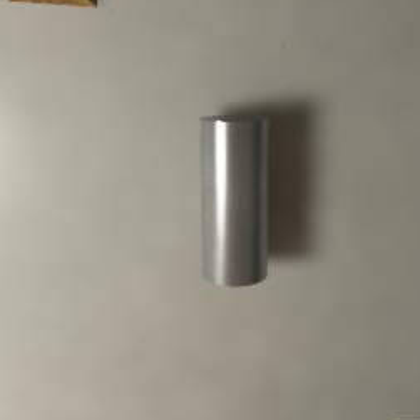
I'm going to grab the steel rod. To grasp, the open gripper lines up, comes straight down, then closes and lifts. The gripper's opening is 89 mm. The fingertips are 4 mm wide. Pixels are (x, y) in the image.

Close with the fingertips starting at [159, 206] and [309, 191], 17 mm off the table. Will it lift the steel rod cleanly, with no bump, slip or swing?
Yes
